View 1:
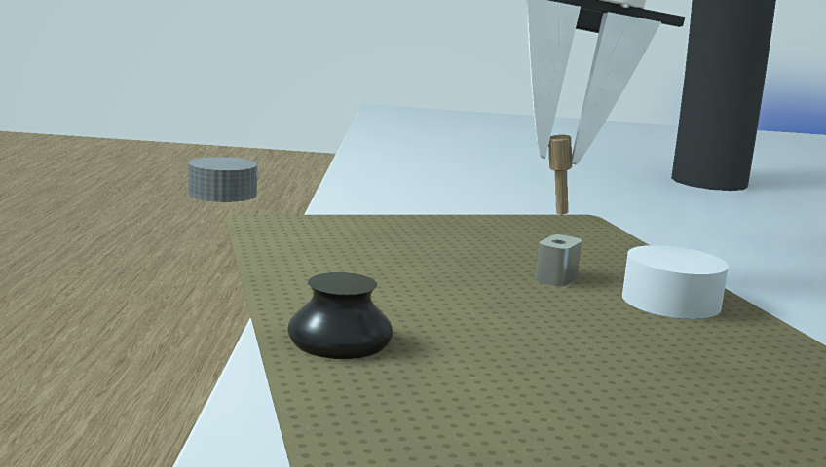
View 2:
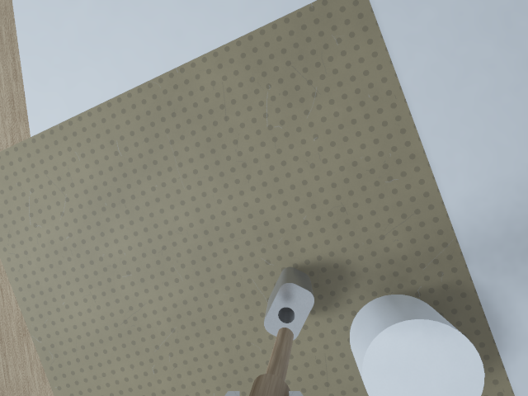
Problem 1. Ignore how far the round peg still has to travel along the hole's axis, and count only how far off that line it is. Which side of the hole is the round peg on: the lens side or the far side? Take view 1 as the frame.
the far side

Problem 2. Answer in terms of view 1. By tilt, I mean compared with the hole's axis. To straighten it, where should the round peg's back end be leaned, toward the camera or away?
It should be leaned away from the camera.

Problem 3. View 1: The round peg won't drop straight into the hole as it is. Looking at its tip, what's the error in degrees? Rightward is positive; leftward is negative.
+7.9°

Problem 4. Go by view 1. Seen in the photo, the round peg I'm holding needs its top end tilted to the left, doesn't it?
No

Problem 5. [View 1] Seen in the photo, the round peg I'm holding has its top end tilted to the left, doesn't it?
Yes
